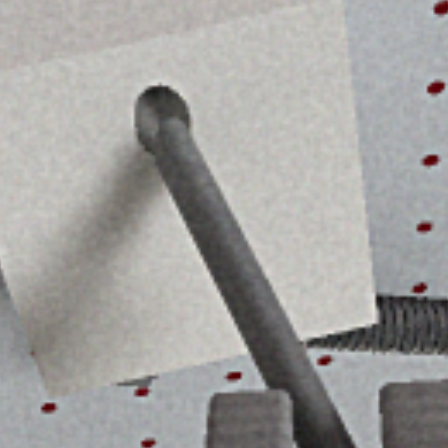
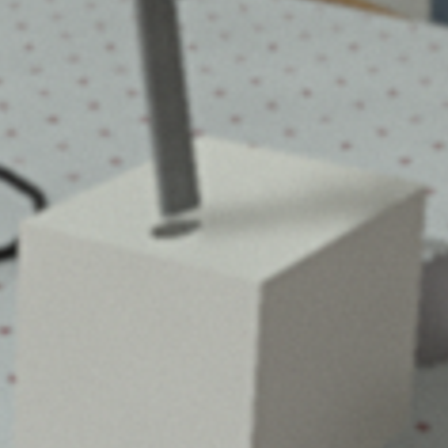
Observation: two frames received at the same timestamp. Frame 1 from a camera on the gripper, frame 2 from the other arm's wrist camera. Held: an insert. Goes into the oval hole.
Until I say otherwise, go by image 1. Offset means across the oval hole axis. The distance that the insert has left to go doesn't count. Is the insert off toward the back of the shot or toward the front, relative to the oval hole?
Toward the back
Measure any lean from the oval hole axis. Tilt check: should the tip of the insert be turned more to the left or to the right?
right
